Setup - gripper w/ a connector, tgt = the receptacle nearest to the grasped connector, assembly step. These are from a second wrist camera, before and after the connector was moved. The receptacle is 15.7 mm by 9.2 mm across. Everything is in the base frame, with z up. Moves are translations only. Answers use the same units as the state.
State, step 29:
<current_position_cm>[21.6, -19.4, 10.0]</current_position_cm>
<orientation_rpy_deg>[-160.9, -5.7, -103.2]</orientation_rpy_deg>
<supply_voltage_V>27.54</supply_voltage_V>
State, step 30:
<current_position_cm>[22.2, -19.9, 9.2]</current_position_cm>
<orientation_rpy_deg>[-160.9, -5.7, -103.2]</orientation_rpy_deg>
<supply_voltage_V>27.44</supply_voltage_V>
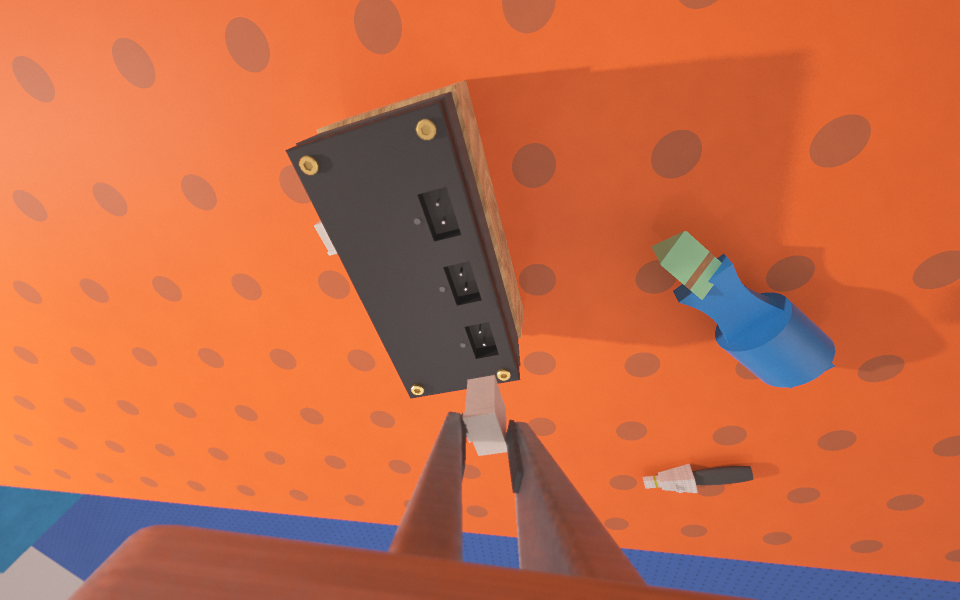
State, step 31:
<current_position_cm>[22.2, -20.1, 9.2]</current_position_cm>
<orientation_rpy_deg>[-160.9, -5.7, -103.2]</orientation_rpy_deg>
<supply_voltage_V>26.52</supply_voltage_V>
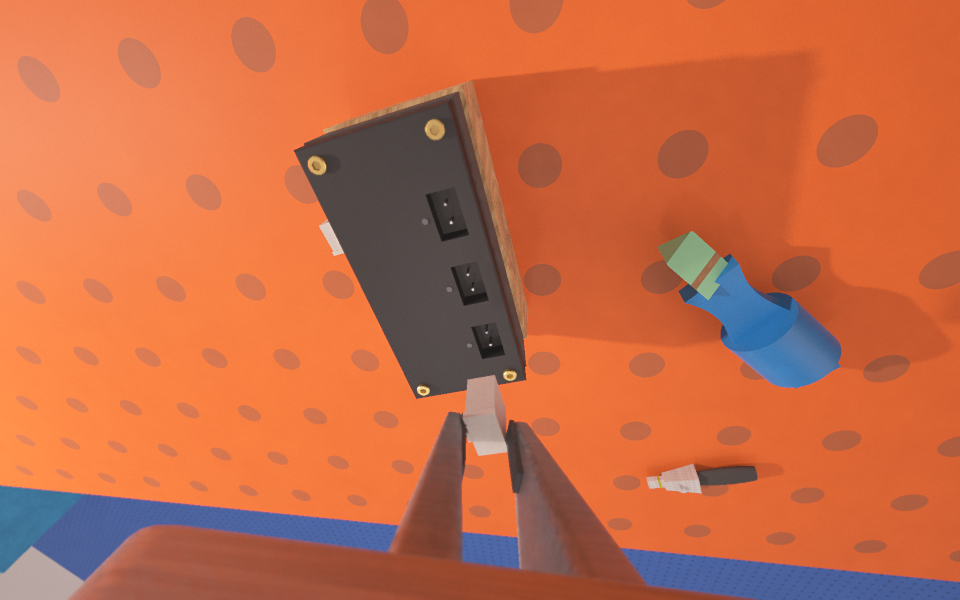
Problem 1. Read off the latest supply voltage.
26.52 V

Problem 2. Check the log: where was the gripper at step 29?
[21.6, -19.4, 10.0]
